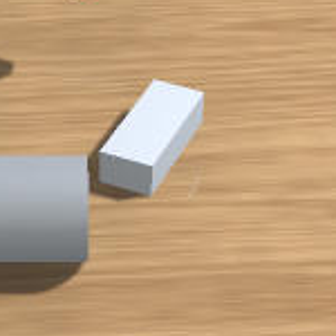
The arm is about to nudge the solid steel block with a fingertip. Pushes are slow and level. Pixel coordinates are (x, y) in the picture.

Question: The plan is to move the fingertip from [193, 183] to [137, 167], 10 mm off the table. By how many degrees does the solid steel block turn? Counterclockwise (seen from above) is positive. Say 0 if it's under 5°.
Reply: -28
